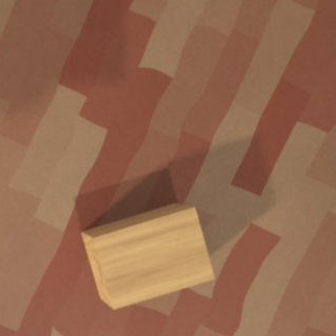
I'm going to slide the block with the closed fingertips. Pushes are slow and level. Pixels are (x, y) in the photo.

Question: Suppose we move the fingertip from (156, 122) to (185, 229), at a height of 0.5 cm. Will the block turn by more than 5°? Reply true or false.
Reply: true
